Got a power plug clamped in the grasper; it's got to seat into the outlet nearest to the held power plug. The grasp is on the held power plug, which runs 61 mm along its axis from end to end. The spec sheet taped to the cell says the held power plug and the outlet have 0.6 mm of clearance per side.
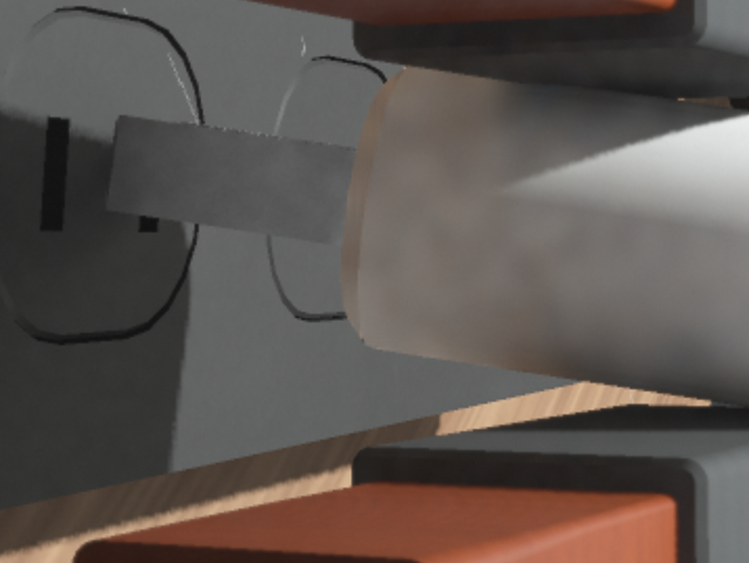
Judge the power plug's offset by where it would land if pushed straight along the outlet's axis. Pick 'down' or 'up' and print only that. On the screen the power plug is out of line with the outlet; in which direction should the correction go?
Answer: down
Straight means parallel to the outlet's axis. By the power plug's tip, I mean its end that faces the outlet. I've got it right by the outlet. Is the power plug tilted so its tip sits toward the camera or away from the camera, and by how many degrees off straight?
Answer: Tip toward the camera, 11°
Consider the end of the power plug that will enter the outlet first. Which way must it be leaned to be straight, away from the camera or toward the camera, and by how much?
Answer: Away from the camera, 11°
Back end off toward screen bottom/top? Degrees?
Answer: Toward screen bottom, 5°
